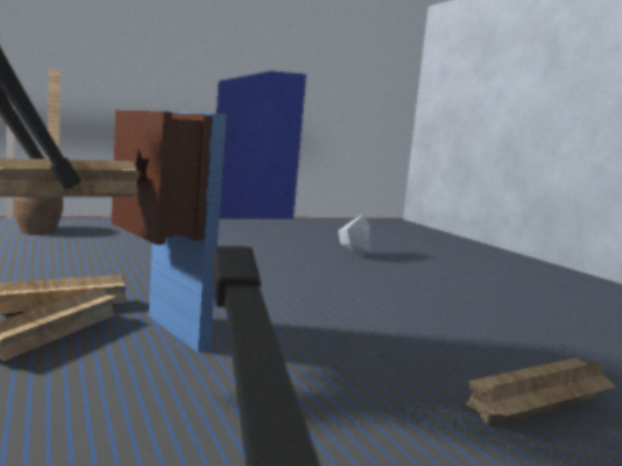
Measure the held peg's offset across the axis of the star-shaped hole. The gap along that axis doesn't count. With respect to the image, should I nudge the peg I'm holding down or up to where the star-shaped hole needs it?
up
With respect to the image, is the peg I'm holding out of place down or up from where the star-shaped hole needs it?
down
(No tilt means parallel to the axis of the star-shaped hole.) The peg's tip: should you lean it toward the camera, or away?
away
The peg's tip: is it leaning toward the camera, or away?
toward
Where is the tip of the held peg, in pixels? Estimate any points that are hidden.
(136, 179)
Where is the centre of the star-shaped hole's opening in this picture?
(140, 169)
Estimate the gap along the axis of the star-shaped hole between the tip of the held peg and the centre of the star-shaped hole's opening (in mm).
2.6 mm
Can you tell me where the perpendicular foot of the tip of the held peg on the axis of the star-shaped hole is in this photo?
(136, 169)
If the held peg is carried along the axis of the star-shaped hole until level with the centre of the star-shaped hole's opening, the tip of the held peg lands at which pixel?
(140, 179)
